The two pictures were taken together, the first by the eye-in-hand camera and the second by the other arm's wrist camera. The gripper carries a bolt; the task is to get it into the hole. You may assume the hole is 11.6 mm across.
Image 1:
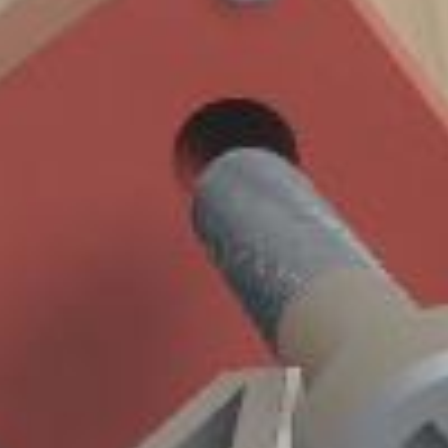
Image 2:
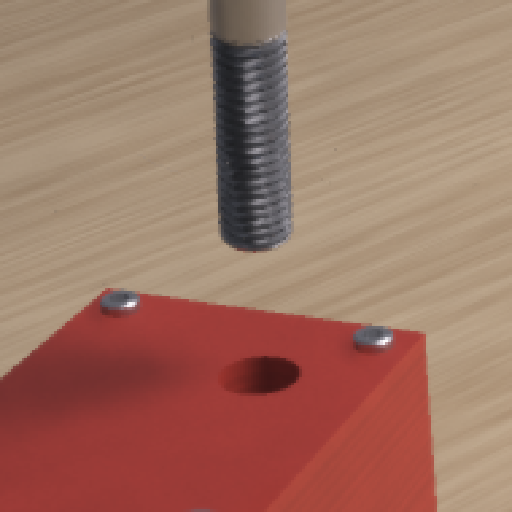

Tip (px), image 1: (246, 204)
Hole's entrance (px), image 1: (235, 159)
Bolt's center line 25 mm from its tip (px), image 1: (322, 303)
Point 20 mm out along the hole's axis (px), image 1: (244, 219)
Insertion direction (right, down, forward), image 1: [-0.12, -0.29, 0.95]
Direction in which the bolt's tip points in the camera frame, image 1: [-0.29, -0.31, 0.91]
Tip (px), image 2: (256, 233)
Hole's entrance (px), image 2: (259, 375)
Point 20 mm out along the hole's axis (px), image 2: (245, 244)
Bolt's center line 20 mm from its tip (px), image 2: (251, 105)
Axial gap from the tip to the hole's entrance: 21.2 mm
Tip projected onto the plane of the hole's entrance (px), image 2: (270, 372)
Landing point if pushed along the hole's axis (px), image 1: (237, 141)
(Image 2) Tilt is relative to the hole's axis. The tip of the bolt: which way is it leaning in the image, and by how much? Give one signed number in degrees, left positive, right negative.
3.0°
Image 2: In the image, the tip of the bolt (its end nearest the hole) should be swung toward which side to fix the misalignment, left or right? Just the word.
right
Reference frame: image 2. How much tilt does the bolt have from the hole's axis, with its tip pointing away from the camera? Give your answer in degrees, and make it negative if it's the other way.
9.8
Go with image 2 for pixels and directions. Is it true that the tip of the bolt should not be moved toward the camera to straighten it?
No
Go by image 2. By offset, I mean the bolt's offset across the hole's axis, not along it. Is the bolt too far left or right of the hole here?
right
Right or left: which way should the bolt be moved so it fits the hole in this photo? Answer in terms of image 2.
left
